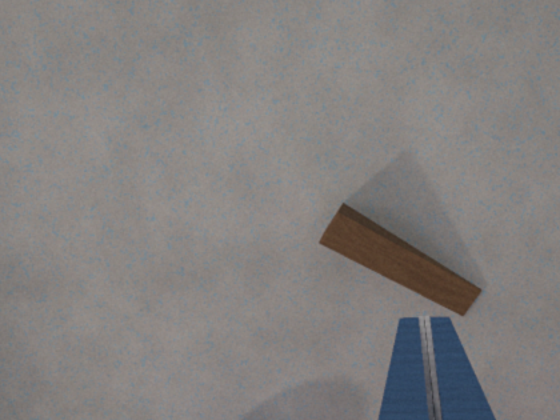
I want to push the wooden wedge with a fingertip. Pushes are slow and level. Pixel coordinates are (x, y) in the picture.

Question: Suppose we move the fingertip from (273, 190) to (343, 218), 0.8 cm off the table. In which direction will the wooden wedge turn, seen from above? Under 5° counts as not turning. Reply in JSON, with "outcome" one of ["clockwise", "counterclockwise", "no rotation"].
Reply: {"outcome": "no rotation"}
